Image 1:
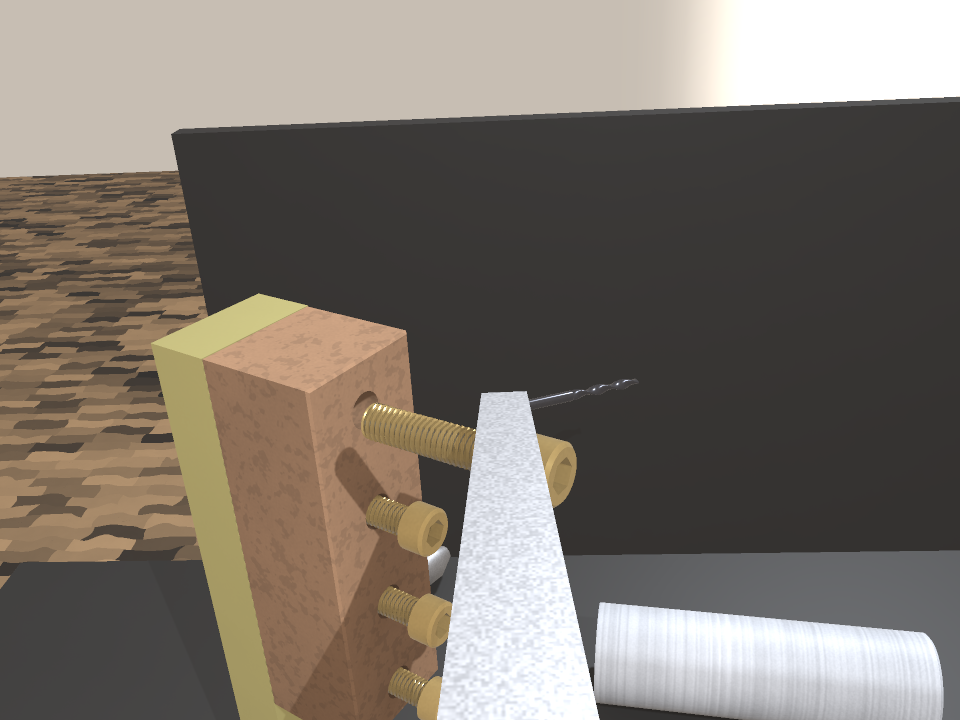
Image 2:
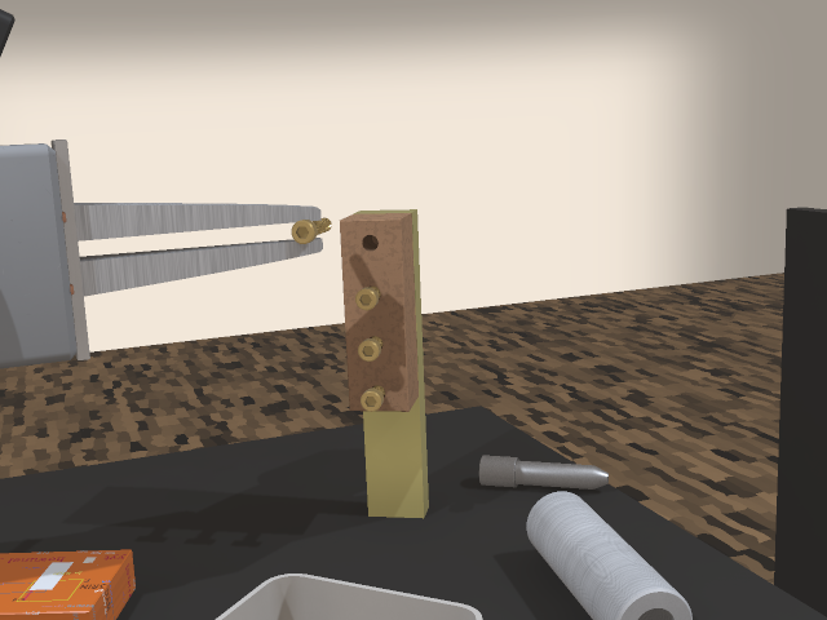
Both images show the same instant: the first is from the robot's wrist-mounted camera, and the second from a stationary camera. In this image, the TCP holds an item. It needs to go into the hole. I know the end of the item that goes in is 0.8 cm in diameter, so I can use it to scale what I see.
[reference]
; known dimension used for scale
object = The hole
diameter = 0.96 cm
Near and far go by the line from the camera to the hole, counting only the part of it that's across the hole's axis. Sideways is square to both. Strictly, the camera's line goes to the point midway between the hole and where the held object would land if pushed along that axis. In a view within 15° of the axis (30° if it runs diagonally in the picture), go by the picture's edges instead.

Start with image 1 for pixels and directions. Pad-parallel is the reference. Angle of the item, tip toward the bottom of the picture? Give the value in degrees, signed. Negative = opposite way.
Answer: 1
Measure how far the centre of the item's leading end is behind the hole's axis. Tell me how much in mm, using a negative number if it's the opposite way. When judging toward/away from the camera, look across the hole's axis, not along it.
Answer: -24.3
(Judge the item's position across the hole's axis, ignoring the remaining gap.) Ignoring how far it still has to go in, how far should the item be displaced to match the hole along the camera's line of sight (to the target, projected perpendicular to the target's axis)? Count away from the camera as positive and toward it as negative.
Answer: +24.3 mm
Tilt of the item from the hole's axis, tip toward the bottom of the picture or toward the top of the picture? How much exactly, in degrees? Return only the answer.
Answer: down, 1°
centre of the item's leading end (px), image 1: [372, 420]
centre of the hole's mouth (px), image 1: [365, 410]
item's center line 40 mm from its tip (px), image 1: [541, 470]
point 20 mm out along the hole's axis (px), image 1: [432, 431]
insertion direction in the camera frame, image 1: [-0.83, -0.21, 0.51]
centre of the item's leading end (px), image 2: [325, 224]
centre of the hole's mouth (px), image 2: [370, 243]
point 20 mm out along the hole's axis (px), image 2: [362, 247]
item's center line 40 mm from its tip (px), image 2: [304, 231]
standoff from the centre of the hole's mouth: 20.9 mm
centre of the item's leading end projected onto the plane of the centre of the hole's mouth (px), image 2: [334, 220]
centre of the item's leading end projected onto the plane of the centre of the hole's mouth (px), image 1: [298, 397]
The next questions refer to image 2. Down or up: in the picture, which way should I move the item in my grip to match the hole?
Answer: down
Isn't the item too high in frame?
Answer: Yes
